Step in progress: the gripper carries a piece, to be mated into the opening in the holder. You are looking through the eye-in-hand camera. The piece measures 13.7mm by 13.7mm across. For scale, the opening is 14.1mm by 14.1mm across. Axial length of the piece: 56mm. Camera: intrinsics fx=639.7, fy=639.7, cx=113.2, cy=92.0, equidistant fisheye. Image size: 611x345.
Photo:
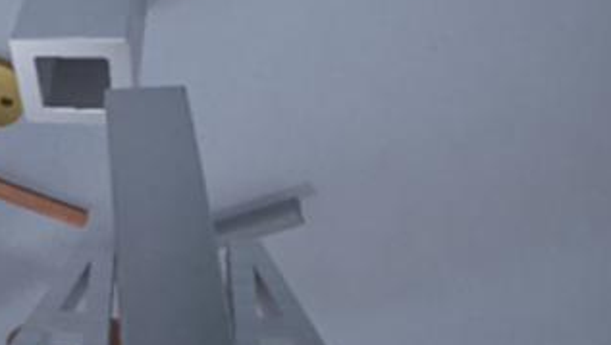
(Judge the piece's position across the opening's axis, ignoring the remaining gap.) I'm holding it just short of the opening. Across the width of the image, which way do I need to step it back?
To the left.

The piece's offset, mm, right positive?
14 mm

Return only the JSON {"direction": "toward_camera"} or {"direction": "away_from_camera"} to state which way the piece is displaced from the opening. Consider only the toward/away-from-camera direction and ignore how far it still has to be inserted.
{"direction": "toward_camera"}

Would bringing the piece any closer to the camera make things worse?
Yes

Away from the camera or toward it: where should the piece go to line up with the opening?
Away from it

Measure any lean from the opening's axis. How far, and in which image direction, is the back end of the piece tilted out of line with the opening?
9° to the right

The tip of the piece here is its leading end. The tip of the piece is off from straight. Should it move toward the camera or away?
toward

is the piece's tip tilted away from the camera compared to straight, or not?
yes
